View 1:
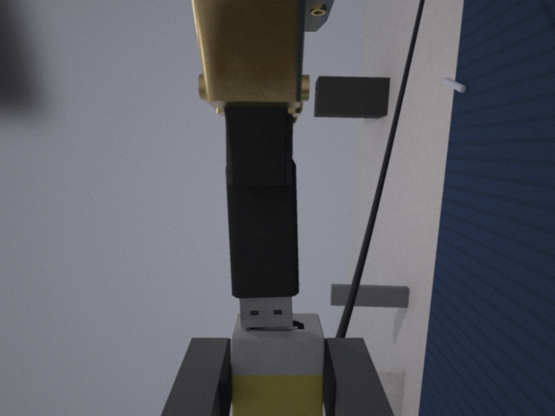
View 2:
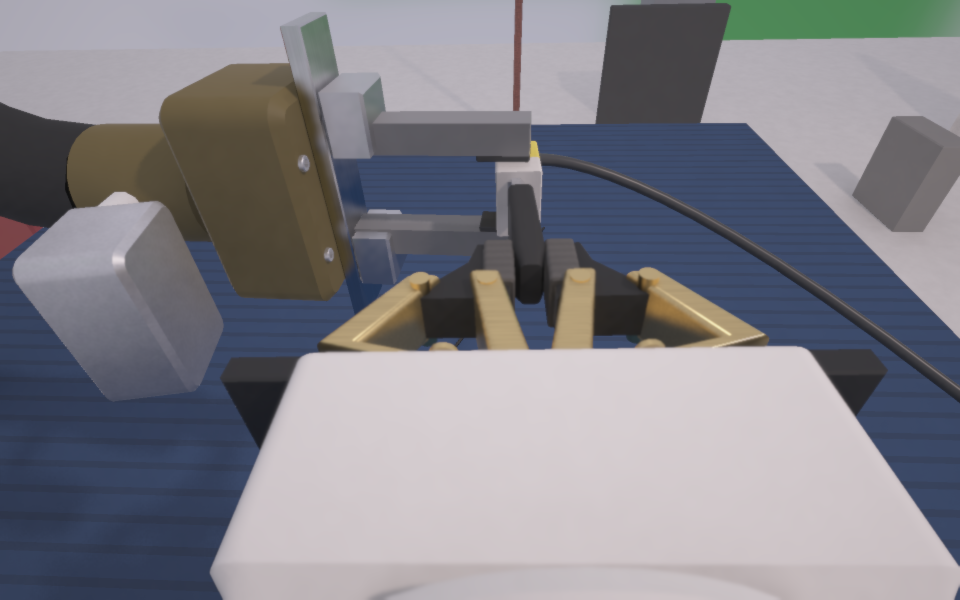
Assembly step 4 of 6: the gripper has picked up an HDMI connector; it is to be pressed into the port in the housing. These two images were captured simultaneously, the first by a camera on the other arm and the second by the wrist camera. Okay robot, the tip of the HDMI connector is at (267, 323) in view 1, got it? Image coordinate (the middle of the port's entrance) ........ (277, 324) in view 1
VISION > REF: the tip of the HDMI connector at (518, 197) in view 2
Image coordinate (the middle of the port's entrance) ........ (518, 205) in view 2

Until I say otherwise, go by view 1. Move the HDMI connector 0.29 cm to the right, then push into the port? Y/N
Yes. It's already straight, so go ahead.
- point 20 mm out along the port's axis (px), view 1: (277, 254)
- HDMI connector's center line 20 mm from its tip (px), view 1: (264, 253)
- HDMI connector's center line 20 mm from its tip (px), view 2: (522, 227)
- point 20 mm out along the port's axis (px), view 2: (521, 237)
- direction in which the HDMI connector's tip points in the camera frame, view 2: [0.00, -0.60, 0.80]
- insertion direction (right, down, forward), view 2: [0.02, -0.63, 0.78]
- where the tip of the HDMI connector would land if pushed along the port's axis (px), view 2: (518, 197)
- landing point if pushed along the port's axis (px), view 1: (267, 325)
